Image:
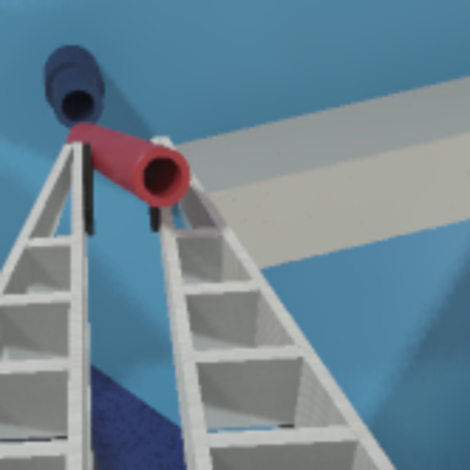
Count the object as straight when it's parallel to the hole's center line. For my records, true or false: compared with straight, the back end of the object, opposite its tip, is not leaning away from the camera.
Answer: True

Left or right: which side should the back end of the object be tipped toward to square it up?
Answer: Left

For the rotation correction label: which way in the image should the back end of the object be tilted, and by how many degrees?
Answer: Left, 9°
